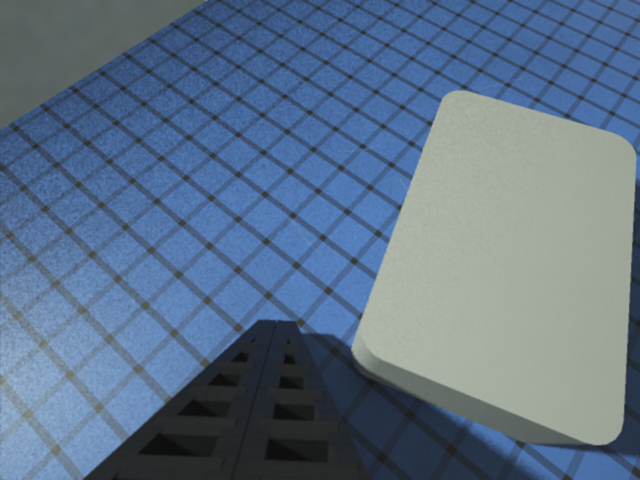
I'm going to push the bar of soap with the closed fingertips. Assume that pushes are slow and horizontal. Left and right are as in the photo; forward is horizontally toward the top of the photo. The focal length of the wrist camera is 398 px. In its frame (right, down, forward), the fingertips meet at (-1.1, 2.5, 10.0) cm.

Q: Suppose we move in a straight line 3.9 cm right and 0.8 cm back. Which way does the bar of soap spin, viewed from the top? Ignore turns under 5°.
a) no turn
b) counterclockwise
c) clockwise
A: b

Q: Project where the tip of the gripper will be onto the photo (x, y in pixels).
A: (434, 371)

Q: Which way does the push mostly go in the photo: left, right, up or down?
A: right

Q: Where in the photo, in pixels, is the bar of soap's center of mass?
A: (494, 250)
